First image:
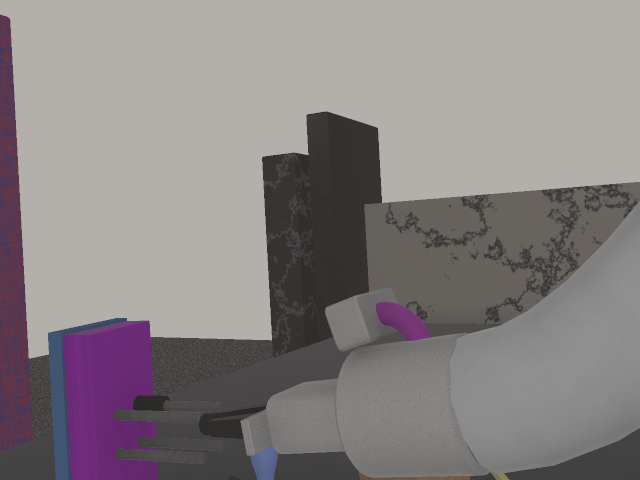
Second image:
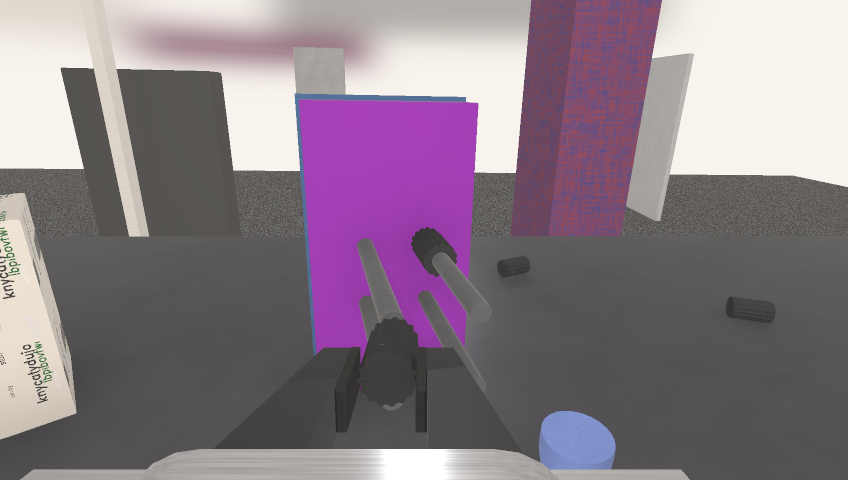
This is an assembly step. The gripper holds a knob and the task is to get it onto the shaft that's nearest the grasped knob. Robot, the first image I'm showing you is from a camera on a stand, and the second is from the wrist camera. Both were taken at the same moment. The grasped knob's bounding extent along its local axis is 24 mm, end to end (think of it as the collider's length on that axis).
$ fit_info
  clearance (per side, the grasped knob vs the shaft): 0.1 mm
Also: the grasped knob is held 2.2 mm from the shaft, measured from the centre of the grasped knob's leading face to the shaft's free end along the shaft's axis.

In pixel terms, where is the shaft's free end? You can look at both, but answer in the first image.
[202, 417]

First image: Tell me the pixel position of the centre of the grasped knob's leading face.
[205, 424]

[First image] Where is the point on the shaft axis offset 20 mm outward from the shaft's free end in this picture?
[228, 418]

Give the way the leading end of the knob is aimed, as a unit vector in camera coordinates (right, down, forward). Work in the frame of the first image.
[-0.83, 0.21, 0.52]

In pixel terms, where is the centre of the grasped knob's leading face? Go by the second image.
[394, 340]

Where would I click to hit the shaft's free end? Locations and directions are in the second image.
[392, 322]

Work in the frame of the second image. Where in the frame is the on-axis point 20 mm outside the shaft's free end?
[406, 361]

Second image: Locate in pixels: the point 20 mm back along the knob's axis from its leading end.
[388, 371]

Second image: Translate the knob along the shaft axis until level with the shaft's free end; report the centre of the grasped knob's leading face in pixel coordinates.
[392, 336]

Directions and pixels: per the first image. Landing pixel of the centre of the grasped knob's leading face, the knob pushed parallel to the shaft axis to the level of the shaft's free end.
[203, 424]

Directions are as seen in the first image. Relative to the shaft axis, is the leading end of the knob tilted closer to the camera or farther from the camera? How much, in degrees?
farther, 16.1 degrees

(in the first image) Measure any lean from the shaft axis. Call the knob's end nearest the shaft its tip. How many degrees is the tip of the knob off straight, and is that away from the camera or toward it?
16.1°, away from the camera

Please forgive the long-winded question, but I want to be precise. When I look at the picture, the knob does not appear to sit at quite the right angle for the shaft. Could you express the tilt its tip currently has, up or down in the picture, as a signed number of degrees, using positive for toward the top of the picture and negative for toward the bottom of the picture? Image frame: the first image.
-4.8°

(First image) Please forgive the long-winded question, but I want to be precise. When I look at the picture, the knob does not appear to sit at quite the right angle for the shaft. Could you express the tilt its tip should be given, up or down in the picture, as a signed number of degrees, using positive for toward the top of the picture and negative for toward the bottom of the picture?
+4.8°

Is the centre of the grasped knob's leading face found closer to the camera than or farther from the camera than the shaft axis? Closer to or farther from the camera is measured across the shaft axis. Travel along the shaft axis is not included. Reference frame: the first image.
farther
